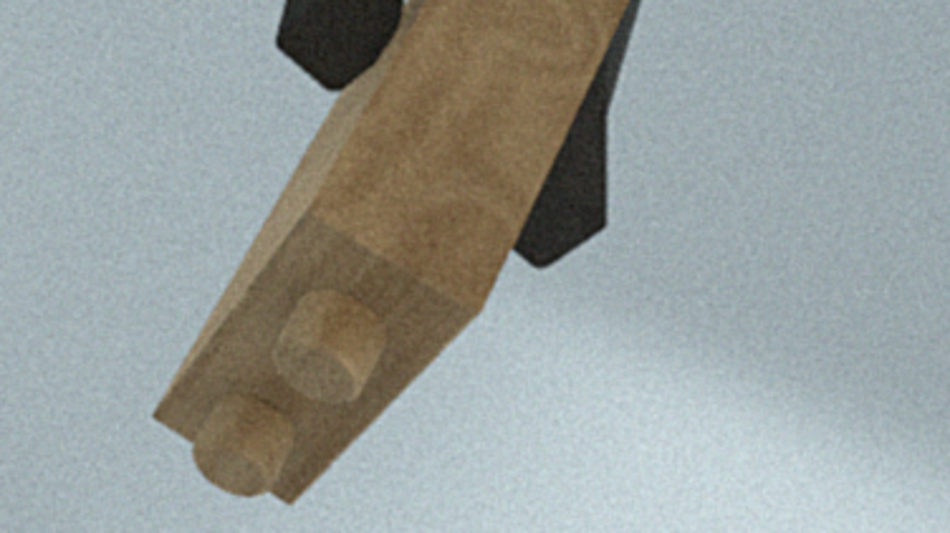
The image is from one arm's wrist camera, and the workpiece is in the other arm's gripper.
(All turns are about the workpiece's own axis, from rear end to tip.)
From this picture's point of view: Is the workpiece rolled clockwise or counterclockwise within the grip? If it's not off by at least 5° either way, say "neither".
counterclockwise
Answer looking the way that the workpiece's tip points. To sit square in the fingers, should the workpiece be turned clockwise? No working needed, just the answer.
no
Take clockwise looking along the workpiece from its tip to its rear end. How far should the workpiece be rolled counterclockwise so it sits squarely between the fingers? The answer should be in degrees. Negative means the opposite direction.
-17.1
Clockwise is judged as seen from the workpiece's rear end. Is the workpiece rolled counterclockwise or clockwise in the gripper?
clockwise
